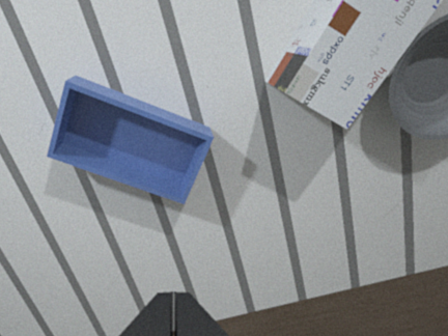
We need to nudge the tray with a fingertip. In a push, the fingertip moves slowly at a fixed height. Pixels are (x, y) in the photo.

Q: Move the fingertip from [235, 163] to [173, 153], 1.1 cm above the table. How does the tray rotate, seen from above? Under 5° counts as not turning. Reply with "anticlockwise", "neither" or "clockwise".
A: neither
